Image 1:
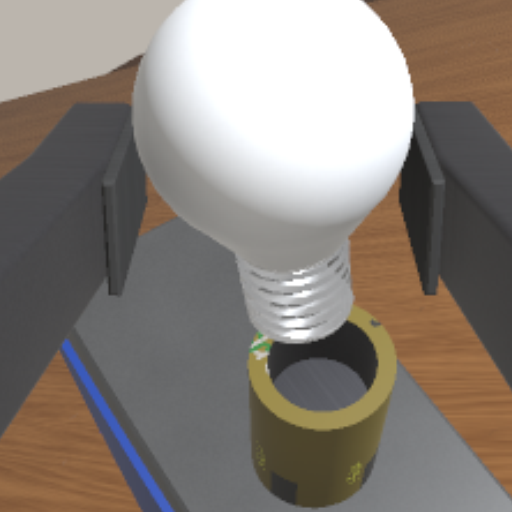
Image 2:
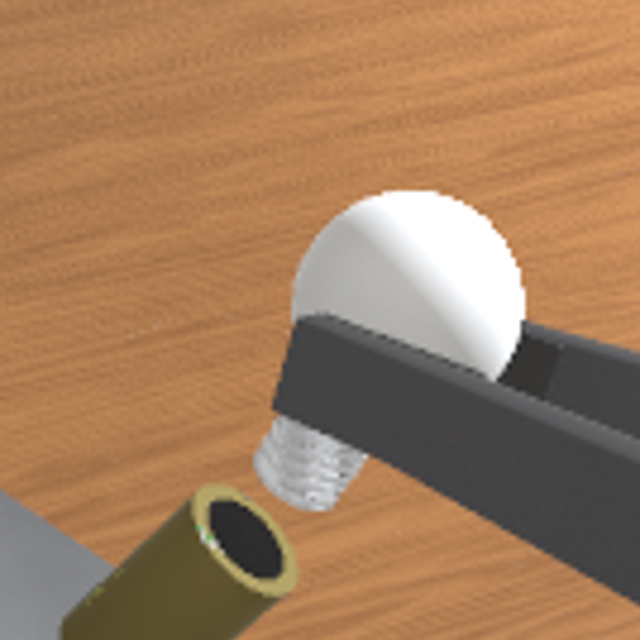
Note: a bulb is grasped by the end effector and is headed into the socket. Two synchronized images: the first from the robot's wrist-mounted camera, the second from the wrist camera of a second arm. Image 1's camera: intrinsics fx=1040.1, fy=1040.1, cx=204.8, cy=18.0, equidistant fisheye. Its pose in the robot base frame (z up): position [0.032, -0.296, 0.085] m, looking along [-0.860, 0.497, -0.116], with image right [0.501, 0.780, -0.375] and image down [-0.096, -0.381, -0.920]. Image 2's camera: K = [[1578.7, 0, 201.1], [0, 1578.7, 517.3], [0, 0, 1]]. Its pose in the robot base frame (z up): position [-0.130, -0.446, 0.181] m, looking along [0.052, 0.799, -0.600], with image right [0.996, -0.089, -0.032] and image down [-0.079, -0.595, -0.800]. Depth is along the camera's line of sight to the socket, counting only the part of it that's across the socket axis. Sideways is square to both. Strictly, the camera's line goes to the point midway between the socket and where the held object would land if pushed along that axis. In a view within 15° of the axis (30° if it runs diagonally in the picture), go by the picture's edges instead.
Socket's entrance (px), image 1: (322, 362)
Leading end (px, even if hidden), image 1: (300, 304)
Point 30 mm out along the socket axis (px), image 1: (331, 270)
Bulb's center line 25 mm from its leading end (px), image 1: (283, 186)
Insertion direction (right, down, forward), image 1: [0.05, 0.71, 0.70]
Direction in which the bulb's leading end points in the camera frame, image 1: [0.15, 0.83, 0.53]
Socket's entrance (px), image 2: (246, 539)
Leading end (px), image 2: (293, 480)
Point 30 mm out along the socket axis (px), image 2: (358, 438)
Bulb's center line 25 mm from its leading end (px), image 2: (364, 371)
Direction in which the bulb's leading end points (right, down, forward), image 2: [-0.44, 0.71, 0.56]
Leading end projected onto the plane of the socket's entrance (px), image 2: (230, 537)
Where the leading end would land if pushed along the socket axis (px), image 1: (297, 354)

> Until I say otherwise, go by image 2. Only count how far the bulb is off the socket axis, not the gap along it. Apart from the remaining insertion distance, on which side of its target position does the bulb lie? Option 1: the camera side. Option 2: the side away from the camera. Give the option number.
1

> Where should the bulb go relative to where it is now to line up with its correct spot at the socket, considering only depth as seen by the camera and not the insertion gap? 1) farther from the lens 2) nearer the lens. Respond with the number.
1

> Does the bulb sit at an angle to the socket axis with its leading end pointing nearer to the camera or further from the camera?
Further

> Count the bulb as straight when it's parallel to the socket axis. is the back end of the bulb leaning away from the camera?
no

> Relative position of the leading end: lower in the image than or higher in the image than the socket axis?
Higher

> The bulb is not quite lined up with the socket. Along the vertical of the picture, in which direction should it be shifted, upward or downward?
Downward

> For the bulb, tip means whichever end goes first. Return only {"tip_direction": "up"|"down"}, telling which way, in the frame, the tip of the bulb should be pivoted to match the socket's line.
{"tip_direction": "up"}
